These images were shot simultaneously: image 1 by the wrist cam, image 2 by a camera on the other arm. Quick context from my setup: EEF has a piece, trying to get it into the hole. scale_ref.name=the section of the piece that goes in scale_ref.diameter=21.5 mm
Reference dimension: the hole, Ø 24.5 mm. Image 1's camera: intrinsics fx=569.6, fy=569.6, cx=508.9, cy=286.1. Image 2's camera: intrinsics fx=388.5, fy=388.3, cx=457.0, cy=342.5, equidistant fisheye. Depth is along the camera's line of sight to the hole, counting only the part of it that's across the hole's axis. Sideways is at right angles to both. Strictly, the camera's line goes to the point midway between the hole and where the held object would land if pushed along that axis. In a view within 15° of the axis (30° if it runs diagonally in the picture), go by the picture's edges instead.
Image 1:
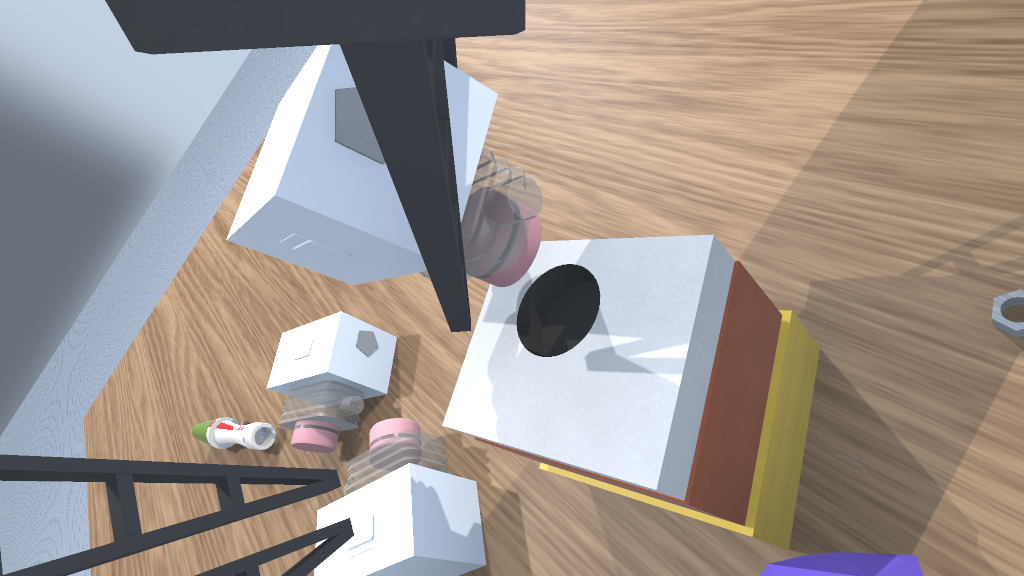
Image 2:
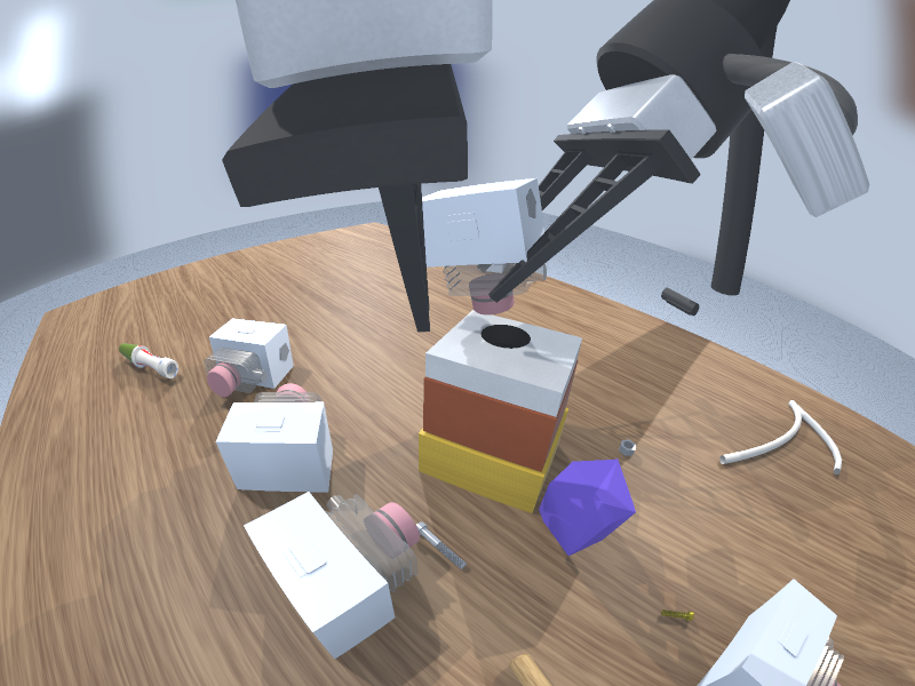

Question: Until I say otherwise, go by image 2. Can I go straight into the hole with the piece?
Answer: Not yet. Swing the piece's tail end 14 deg to the right, pivoting on its leading end. Move the piece 7.6 mm to the right and 15.3 mm nearer to the camera. Then slide it straight in.
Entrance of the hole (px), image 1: (556, 309)
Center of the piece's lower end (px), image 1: (516, 248)
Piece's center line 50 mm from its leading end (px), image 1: (327, 161)
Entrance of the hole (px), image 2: (505, 335)
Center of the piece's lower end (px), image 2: (494, 306)
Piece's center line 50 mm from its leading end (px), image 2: (476, 210)
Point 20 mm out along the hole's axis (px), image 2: (510, 297)
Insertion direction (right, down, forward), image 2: [-0.06, 0.87, 0.49]
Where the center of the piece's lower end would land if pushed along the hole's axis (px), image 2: (492, 320)
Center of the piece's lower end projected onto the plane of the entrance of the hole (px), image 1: (535, 262)
